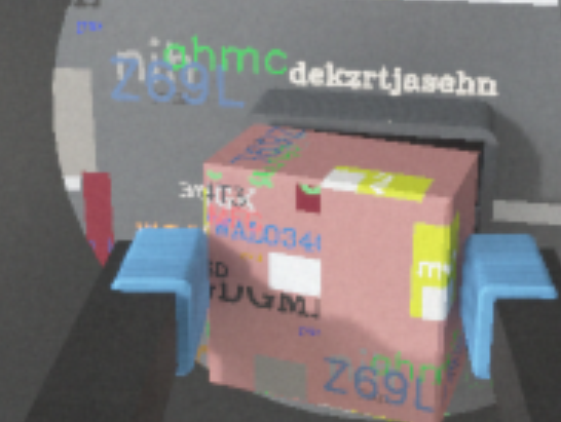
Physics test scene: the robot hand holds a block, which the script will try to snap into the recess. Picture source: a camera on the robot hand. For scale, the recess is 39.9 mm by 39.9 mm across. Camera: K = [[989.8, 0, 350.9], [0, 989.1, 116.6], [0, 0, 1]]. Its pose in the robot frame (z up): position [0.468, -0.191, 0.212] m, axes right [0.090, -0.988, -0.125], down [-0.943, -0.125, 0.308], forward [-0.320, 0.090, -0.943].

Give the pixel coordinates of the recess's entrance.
(363, 240)
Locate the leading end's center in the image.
(361, 242)
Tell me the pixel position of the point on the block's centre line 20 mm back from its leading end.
(321, 297)
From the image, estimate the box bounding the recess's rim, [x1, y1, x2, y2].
[251, 125, 485, 349]
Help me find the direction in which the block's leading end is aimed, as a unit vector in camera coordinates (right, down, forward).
[0.31, -0.30, 0.90]
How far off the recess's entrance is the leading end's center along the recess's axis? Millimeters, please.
7.7 mm
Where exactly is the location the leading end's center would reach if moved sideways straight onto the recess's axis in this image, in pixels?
(358, 259)
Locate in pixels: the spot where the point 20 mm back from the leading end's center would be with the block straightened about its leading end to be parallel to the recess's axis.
(345, 300)
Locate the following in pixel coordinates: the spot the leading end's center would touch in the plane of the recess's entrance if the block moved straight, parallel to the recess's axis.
(366, 223)
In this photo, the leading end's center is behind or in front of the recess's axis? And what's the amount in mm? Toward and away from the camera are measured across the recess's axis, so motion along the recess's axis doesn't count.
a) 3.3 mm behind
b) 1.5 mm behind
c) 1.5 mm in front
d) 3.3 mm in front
d
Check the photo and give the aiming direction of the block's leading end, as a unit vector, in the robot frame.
[0.02, -0.18, -0.98]
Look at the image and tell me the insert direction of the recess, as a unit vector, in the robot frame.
[0.00, 0.00, -1.00]
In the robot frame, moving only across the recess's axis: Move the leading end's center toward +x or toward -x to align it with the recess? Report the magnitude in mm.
-x, 3.3 mm
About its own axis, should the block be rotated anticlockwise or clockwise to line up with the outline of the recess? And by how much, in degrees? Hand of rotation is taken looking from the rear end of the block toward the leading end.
0°
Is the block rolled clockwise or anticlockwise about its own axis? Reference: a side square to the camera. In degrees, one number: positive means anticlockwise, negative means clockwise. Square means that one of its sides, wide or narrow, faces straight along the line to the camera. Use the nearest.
31
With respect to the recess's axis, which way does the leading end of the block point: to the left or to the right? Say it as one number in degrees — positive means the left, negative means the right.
-10
